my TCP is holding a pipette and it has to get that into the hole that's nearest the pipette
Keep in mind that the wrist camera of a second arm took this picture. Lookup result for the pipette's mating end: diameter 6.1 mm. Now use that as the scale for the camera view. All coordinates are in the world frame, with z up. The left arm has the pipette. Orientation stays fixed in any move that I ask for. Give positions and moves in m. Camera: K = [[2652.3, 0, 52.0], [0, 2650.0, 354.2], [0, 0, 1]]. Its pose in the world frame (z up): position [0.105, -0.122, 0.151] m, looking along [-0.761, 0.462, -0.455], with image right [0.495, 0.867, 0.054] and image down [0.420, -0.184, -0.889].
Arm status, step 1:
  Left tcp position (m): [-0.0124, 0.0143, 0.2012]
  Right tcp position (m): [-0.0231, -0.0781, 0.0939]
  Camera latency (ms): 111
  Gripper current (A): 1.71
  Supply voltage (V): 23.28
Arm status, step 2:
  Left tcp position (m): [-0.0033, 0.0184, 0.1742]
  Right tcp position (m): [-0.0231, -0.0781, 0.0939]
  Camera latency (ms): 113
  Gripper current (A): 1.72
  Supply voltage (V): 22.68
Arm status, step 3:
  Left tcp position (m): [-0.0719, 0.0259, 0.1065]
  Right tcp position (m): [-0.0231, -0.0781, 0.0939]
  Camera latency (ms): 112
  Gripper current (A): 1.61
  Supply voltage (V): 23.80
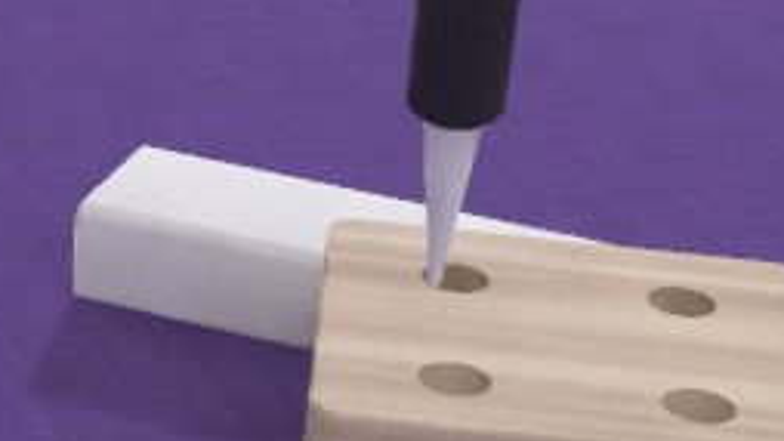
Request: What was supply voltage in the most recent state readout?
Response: 23.80 V
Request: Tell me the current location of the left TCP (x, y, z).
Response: [-0.0719, 0.0259, 0.1065]
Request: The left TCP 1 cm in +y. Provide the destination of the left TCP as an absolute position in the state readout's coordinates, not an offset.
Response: [-0.0719, 0.0359, 0.1065]
